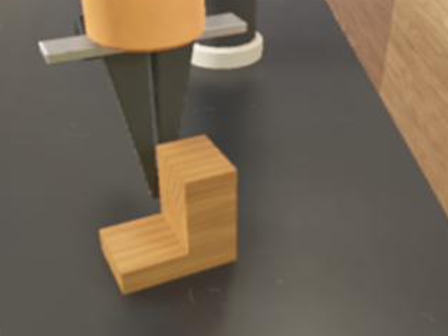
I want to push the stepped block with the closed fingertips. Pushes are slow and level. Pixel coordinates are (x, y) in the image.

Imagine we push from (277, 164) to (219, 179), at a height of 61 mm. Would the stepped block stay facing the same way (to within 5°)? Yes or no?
No
